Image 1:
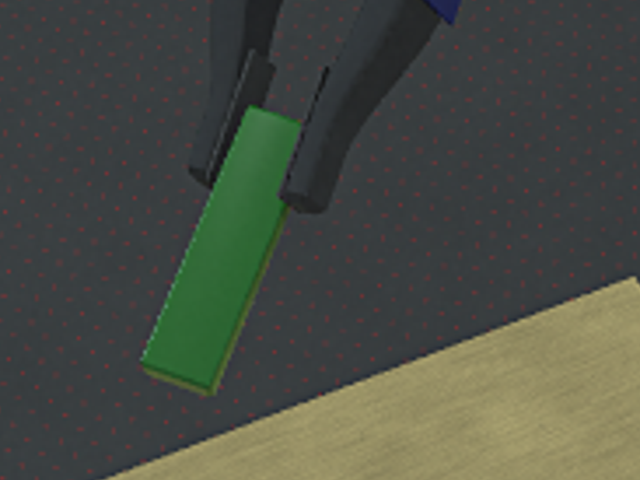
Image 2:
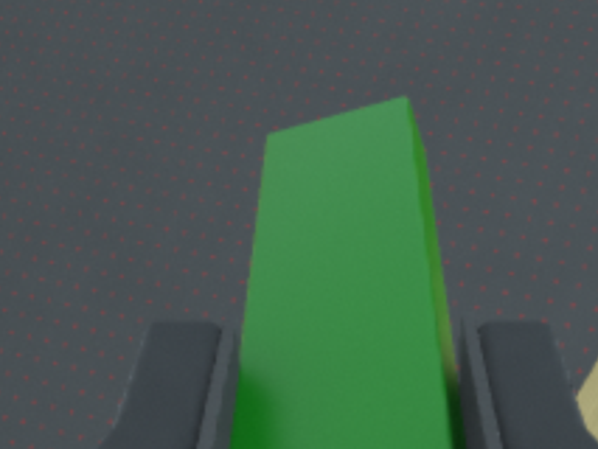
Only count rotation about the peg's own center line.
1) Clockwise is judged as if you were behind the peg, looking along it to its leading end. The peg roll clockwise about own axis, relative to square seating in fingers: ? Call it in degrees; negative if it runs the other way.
-17

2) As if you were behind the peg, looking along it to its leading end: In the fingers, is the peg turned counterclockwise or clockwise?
counterclockwise

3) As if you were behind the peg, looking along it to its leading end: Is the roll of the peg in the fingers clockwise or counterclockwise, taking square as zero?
counterclockwise
